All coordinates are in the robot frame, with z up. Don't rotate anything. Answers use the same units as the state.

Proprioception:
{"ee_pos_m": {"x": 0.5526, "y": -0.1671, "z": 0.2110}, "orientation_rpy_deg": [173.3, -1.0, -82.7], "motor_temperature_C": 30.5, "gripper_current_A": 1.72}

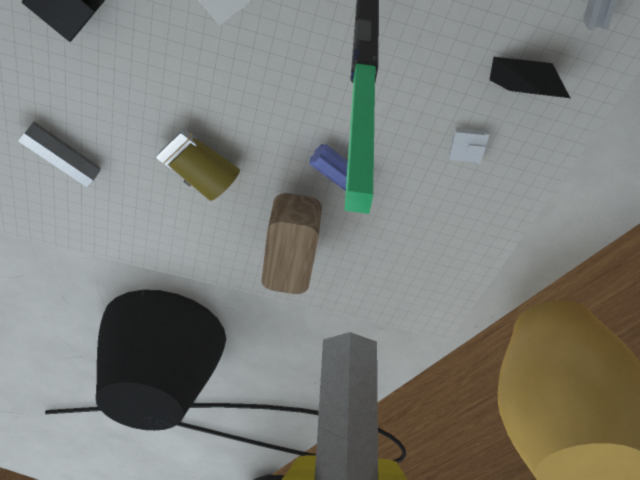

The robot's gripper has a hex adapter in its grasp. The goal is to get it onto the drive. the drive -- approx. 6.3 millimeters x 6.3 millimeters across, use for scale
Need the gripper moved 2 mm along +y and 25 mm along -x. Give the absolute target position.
{"x": 0.5276, "y": -0.1651, "z": 0.2110}
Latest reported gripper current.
1.72 A
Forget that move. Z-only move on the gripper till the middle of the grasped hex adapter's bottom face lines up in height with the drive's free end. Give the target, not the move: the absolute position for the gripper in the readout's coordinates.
{"x": 0.5526, "y": -0.1671, "z": 0.1803}
